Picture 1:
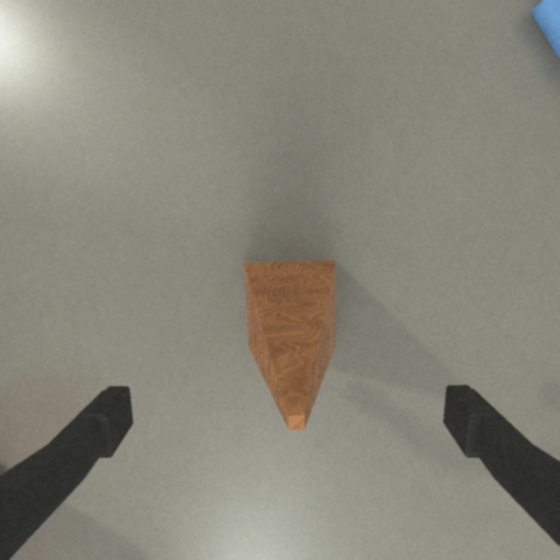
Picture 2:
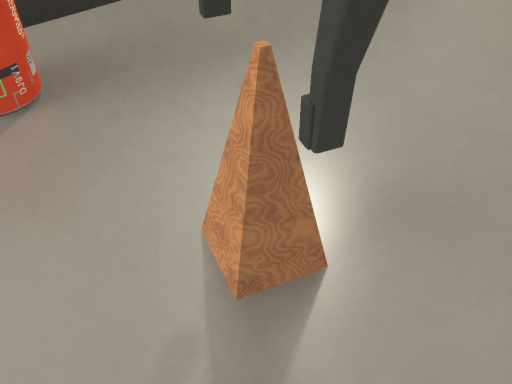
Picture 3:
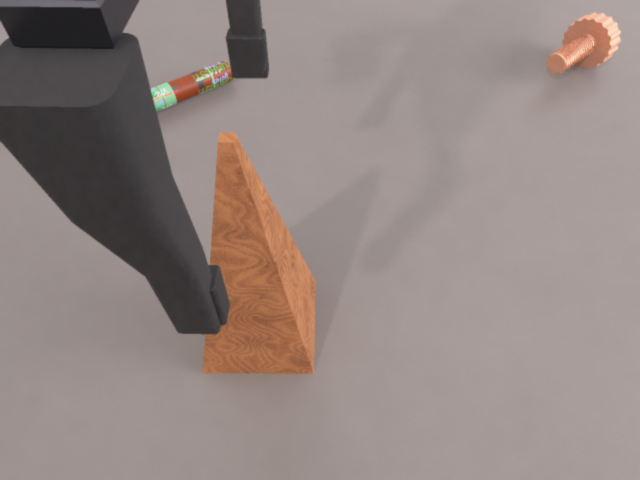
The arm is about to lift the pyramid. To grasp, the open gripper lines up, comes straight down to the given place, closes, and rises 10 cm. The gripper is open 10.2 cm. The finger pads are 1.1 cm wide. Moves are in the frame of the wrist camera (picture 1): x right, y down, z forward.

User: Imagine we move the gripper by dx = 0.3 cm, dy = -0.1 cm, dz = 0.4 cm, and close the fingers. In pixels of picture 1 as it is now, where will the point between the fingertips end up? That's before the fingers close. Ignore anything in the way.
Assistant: [295, 398]

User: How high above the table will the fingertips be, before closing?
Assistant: 10.7 cm

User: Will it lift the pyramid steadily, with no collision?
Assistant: Yes
